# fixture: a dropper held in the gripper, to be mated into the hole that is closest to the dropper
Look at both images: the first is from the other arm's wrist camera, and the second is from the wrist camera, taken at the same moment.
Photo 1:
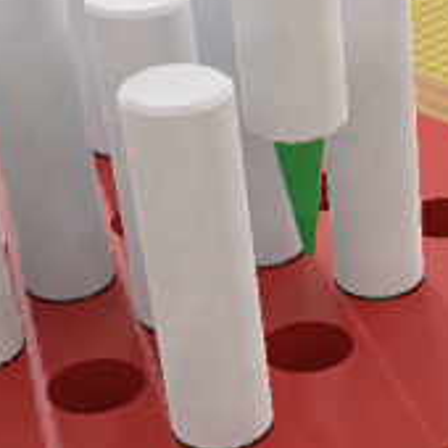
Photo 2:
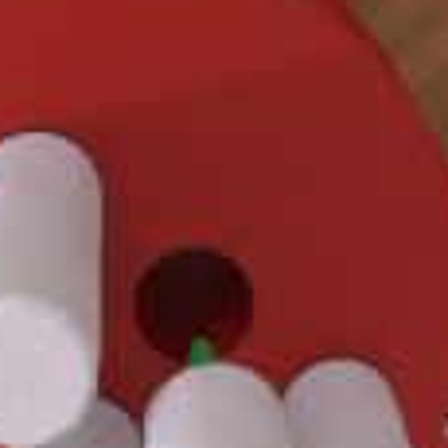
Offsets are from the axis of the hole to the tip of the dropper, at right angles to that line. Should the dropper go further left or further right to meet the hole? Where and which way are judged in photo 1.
left
